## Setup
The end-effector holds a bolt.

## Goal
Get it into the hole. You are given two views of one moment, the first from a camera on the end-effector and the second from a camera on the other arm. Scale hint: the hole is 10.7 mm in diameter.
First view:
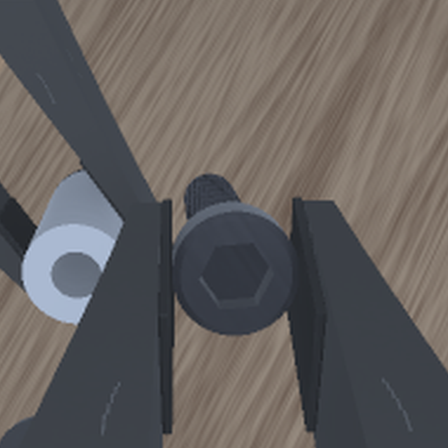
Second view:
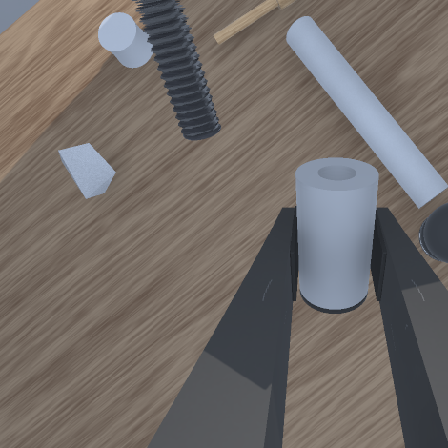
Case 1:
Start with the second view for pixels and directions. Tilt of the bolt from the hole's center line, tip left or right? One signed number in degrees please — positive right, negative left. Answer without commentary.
8
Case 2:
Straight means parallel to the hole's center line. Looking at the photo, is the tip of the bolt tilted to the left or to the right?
To the right.
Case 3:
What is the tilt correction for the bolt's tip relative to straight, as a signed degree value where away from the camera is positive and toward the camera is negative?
-6°
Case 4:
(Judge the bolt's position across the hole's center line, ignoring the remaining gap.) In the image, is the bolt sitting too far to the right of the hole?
No
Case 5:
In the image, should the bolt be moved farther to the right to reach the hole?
Yes
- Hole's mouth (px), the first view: (76, 275)
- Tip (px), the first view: (209, 198)
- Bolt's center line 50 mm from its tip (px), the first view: (227, 251)
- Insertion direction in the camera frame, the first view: [-0.01, -0.38, 0.93]
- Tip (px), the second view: (202, 132)
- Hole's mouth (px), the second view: (337, 172)
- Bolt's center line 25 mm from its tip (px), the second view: (164, 21)
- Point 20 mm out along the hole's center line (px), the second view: (339, 96)
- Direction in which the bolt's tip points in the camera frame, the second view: [0.12, 0.77, 0.63]
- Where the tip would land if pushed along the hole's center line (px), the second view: (209, 174)
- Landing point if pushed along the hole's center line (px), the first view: (207, 180)
